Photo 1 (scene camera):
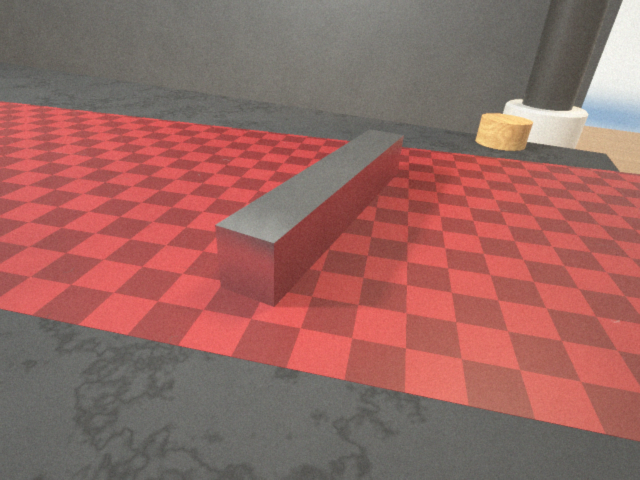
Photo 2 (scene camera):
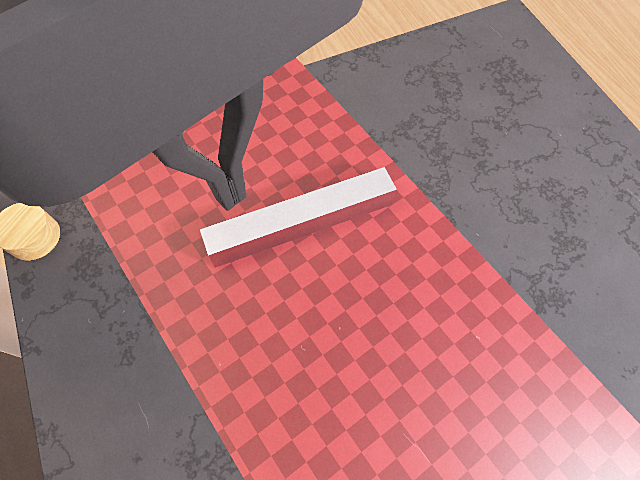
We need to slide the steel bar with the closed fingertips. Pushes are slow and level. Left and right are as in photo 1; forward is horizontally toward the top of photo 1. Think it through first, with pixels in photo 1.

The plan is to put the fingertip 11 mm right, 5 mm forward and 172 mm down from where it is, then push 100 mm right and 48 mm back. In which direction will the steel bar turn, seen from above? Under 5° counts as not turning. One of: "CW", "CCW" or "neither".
Center of mass: [336, 190]
Path: [300, 140] to [452, 169]
Looking along the push, its line passes 65 mm left of the center of mass.
Pushing on the left turns it clockwise.
Answer: CW
